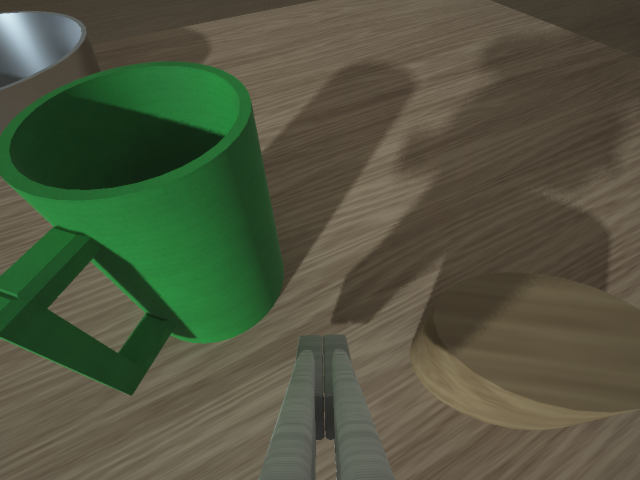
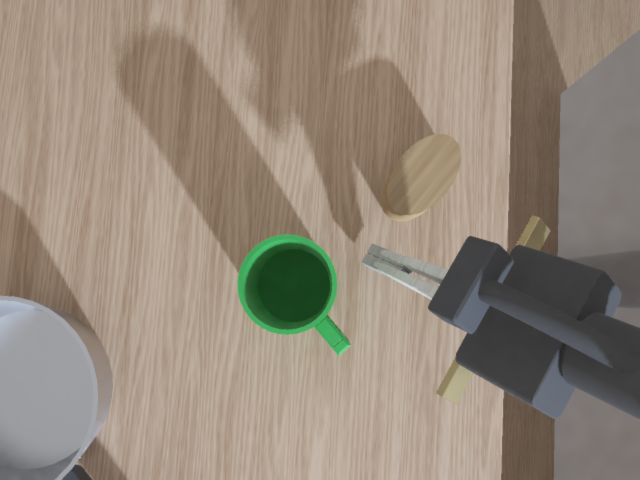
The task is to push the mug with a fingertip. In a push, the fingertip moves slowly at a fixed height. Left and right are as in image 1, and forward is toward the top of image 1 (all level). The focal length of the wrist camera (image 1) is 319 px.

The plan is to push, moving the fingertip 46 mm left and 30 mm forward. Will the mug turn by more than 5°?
No.

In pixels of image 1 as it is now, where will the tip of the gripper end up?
[222, 285]

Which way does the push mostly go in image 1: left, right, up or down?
left

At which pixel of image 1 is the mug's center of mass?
[183, 239]
